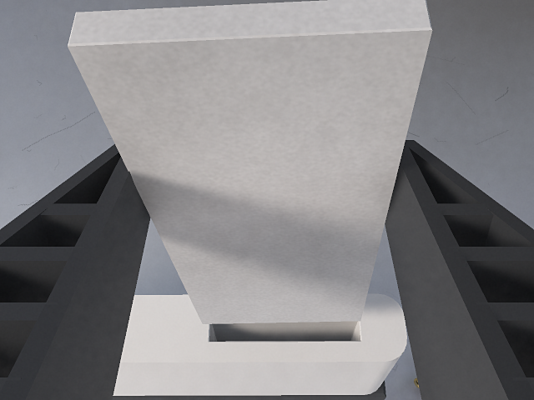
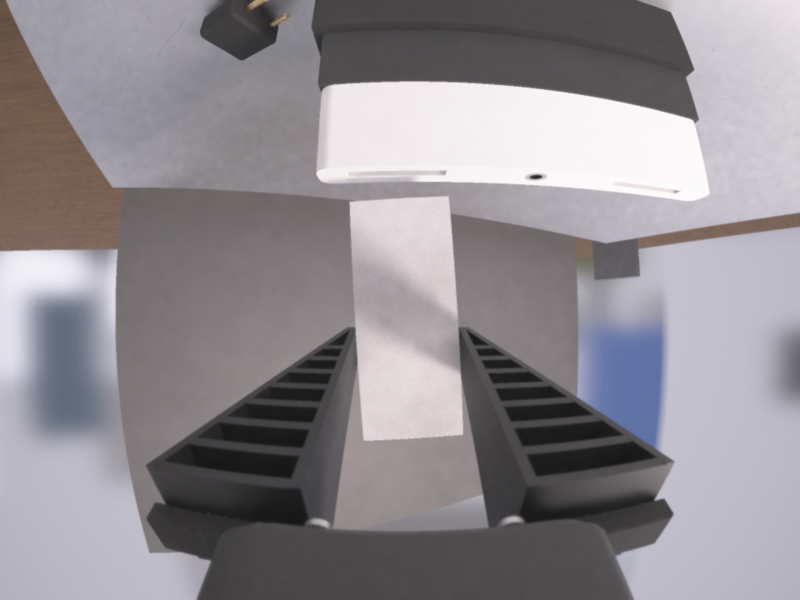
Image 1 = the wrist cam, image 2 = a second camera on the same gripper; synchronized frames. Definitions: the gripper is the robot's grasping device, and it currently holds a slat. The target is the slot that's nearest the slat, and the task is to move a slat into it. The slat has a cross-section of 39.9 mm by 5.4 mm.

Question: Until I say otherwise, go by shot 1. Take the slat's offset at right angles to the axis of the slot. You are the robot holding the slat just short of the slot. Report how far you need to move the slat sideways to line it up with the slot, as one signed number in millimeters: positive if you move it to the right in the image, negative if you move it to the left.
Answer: +1 mm
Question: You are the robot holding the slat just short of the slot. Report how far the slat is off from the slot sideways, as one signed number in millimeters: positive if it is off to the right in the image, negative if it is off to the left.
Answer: -1 mm
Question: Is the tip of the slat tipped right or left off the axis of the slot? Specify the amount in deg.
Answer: right, 3°
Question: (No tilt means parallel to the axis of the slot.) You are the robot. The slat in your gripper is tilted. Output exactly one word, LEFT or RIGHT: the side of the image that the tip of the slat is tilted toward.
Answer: RIGHT
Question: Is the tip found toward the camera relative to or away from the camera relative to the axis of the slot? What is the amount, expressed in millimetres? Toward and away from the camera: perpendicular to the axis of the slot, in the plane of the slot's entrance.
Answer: away, 1 mm
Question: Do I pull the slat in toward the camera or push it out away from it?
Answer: Pull it in toward the camera, 1 mm.
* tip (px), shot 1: (280, 312)
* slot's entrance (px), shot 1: (284, 329)
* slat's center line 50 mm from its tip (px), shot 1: (270, 218)
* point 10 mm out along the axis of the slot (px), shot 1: (285, 317)
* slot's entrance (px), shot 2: (396, 173)
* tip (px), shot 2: (399, 200)
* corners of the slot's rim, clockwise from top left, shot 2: (346, 172), (446, 170), (444, 176), (348, 177)
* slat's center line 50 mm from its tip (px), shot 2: (406, 323)
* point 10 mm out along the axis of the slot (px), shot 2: (396, 196)
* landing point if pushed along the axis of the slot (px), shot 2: (398, 174)
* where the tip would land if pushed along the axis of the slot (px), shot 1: (280, 326)
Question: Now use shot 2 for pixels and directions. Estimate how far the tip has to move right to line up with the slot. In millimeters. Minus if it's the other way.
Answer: -1
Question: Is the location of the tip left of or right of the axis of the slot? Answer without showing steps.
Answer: right
